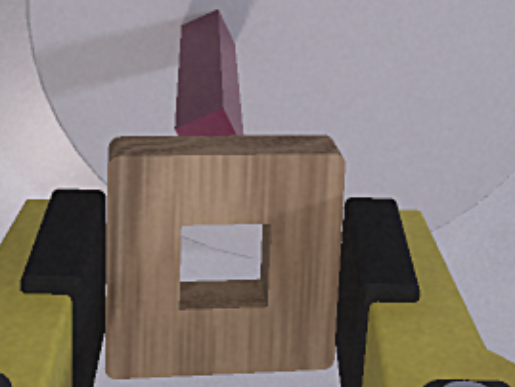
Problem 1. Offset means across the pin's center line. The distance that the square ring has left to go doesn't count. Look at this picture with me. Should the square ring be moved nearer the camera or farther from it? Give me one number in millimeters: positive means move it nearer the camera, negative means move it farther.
-5.0 mm

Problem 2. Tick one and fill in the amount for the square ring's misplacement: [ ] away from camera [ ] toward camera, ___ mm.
Toward camera, 5.0 mm

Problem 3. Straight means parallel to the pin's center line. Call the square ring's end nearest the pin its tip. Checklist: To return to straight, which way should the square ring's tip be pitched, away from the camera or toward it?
The tip should be pitched 4° toward the camera.

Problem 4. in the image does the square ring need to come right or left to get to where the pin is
left

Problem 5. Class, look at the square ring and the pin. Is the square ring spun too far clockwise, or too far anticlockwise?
clockwise

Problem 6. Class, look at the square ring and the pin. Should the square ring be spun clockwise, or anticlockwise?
anticlockwise

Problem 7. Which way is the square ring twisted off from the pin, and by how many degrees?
Clockwise, 26°

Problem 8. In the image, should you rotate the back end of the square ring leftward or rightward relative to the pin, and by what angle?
Leftward, 4°
